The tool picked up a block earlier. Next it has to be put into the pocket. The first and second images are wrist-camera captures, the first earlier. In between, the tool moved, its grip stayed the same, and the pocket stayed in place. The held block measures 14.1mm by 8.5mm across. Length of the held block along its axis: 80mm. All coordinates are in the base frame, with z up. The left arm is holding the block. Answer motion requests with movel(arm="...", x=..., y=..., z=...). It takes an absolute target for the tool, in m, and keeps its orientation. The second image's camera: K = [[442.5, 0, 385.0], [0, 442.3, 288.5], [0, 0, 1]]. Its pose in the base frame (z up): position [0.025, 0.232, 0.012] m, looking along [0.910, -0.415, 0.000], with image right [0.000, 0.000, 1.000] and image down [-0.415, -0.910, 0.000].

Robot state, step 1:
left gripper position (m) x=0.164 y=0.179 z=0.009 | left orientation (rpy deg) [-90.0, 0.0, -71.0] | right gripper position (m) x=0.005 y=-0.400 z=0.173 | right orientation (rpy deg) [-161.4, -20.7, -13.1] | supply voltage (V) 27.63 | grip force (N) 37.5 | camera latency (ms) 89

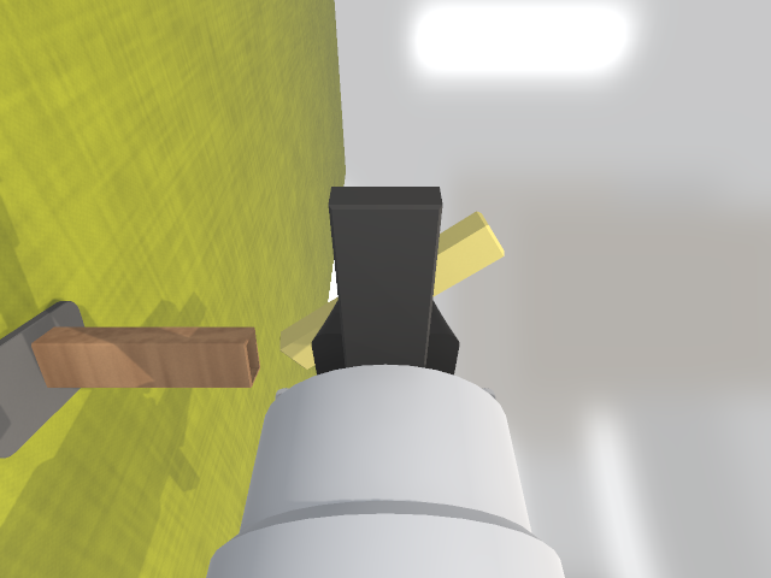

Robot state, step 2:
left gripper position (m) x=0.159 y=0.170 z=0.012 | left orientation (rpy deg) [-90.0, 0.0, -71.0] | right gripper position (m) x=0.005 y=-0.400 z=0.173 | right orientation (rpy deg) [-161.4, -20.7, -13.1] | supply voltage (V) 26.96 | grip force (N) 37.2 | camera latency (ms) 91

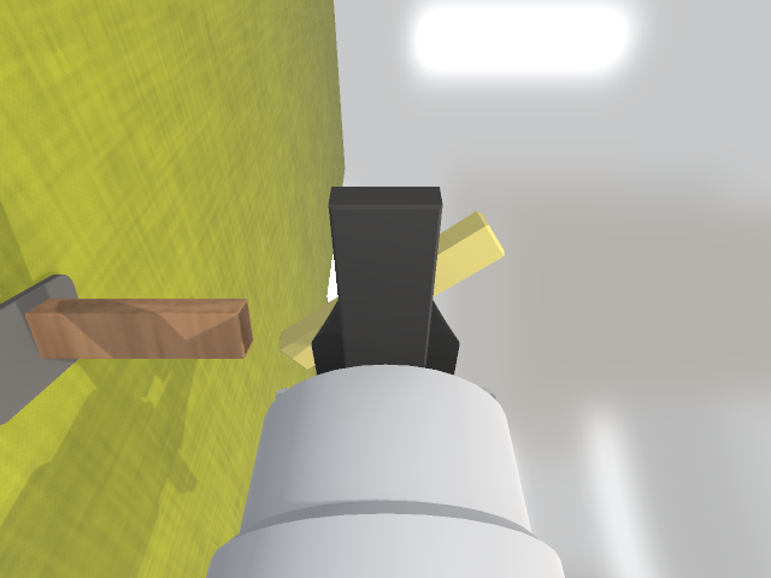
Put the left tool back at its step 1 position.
movel(arm="left", x=0.164, y=0.179, z=0.009)
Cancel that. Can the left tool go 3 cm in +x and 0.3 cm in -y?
movel(arm="left", x=0.189, y=0.167, z=0.012)
